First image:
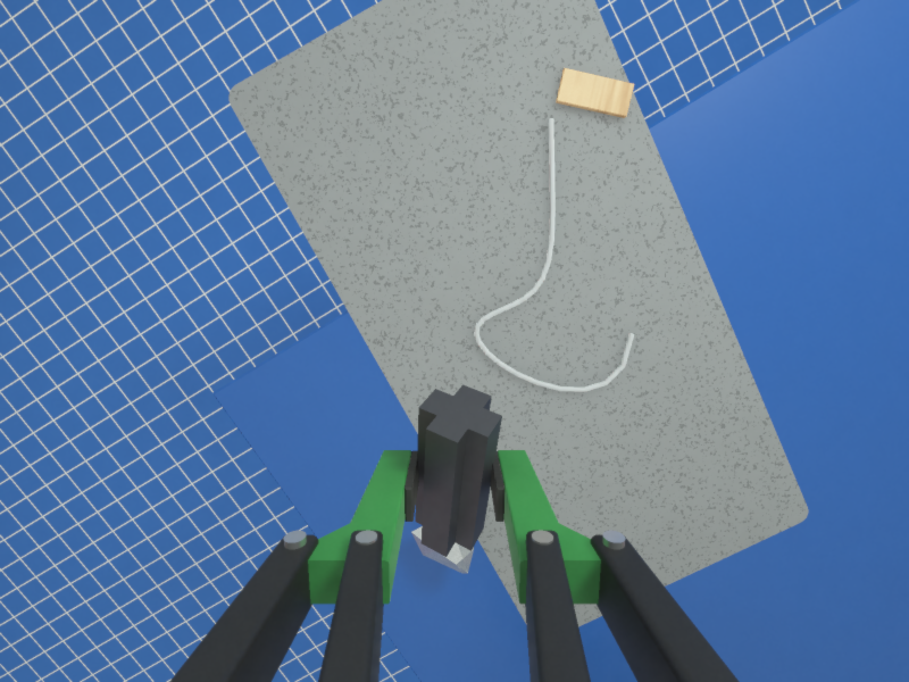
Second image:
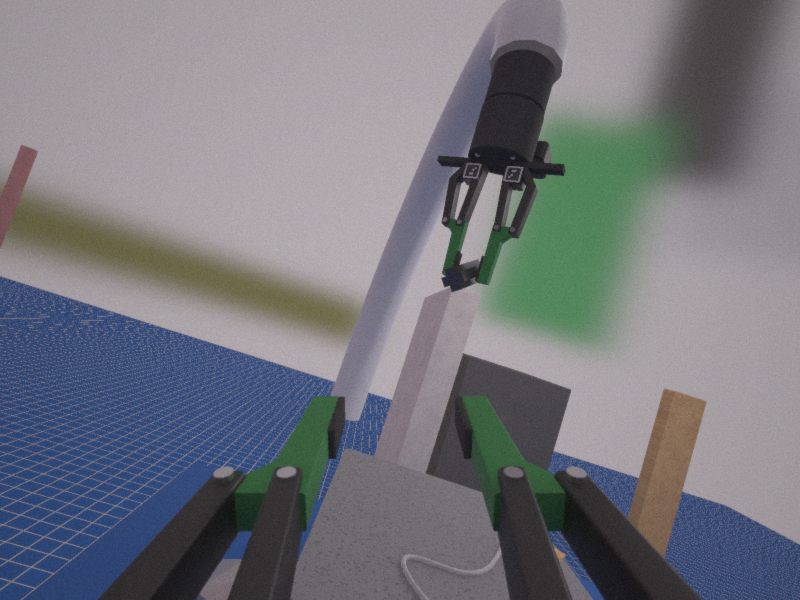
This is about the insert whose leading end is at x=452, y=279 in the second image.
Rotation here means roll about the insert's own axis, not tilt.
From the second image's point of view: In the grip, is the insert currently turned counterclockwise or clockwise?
Counterclockwise
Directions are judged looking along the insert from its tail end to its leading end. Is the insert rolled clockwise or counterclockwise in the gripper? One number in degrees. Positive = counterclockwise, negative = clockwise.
-28.0
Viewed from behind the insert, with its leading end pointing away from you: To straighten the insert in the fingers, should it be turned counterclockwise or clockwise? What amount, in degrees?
28.0 degrees counterclockwise
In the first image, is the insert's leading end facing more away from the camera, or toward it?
Away
